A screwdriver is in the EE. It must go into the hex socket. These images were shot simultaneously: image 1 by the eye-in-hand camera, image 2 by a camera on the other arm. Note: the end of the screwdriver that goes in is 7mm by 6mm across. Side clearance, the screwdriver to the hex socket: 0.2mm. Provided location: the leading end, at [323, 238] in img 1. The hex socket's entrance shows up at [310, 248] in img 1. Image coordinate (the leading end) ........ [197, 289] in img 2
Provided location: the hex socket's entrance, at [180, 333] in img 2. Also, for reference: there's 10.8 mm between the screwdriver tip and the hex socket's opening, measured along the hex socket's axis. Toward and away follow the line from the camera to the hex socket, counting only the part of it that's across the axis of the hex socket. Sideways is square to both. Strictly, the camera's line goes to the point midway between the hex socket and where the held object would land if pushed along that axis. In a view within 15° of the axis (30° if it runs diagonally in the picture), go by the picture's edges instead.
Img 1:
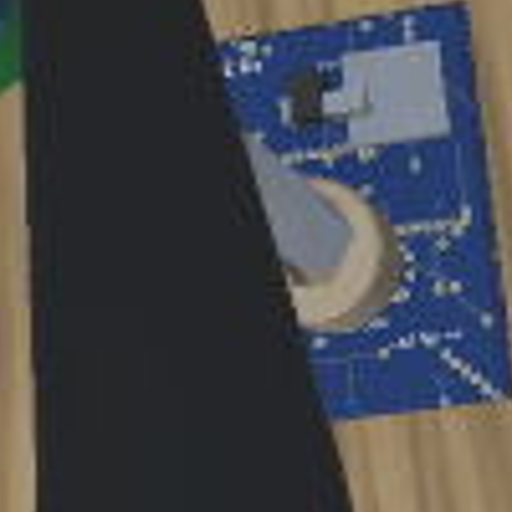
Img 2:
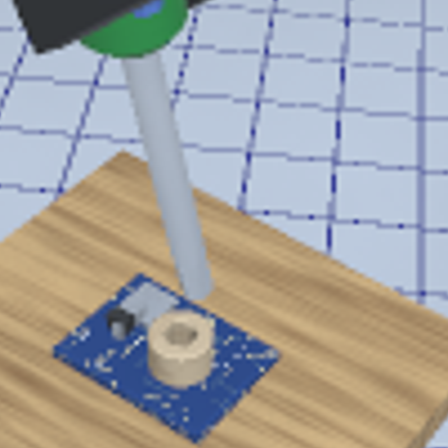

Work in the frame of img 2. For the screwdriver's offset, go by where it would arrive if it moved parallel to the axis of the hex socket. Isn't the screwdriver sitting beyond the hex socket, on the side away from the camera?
Yes

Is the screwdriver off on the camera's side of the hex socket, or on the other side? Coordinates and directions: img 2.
the other side

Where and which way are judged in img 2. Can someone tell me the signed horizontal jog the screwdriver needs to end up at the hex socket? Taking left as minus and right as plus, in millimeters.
-3 mm

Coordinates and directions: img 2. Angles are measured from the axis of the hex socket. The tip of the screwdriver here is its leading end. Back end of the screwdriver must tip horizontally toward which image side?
Right

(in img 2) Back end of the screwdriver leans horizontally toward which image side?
Left

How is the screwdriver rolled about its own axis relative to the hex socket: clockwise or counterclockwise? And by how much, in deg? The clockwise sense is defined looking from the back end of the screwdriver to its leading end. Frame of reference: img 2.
0.6° clockwise

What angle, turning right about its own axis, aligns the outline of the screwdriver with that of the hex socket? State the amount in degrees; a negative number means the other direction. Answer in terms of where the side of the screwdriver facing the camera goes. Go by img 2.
0.6
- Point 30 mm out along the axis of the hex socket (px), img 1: [219, 197]
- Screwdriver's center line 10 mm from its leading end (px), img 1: [281, 208]
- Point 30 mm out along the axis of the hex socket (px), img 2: [181, 230]
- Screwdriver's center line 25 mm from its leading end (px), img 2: [176, 202]
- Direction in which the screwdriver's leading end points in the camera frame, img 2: [0.10, 0.72, 0.69]
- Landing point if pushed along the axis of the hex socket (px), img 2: [197, 324]
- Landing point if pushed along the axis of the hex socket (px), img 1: [351, 255]

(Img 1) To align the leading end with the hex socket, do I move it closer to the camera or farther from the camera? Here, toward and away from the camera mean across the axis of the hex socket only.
Farther
